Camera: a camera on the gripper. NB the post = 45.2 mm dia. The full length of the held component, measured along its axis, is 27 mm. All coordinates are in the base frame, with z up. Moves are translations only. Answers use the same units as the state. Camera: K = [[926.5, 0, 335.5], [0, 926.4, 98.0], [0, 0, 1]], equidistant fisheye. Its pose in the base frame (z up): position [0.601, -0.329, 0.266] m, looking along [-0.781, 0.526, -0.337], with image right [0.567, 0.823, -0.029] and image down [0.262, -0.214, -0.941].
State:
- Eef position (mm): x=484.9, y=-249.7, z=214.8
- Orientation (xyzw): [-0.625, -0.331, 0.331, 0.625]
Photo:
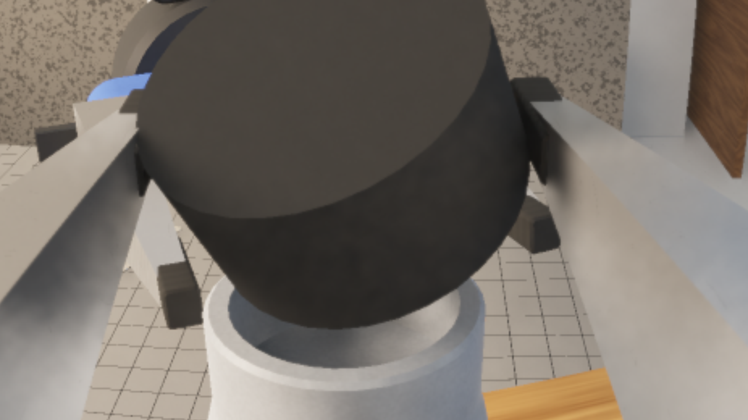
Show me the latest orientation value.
[-0.625, -0.331, 0.331, 0.625]
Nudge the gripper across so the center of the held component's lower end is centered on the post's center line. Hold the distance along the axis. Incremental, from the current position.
x=1.1, y=-5.6, z=0.0
